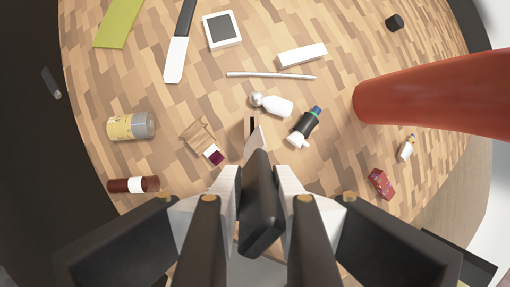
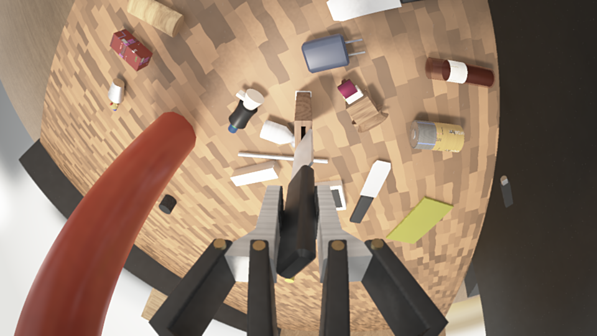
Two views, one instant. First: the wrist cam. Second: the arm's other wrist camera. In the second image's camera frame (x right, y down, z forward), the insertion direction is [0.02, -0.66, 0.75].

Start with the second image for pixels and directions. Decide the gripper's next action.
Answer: Tilt the grasped item's tail end 12.4° further from the camera, pivoting on its tip. Turn it 32.5° anticlockwise, as seen from its tail end. Shift the grasped item 3.2 mm further from the camera. Then guide it straight in.
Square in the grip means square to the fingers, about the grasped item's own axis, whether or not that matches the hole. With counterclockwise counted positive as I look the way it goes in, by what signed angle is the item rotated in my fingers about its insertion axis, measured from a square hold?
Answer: -32.4°
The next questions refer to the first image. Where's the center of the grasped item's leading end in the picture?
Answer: (251, 134)
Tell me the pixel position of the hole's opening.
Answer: (252, 131)
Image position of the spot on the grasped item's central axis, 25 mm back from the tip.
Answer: (252, 142)
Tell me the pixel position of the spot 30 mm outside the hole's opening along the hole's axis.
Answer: (252, 131)
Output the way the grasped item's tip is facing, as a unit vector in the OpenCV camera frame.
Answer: [-0.04, -0.30, 0.95]
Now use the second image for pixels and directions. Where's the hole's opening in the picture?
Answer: (303, 139)
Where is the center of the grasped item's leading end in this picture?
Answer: (303, 137)
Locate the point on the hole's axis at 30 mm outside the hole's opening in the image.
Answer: (303, 160)
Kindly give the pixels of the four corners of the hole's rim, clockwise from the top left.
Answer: (300, 126), (305, 126), (305, 152), (300, 152)
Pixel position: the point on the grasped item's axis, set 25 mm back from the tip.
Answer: (302, 149)
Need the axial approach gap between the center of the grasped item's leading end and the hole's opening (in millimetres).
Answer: 1.8
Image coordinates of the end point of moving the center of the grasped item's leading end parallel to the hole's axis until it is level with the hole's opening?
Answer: (303, 136)
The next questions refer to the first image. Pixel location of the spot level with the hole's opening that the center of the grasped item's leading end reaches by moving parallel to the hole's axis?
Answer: (251, 134)
